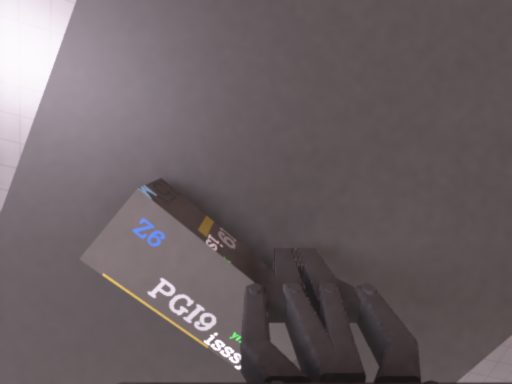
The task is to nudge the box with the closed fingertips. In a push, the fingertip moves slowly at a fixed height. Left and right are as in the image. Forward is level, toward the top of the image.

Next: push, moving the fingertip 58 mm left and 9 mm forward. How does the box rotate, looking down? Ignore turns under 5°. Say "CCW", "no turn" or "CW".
CCW
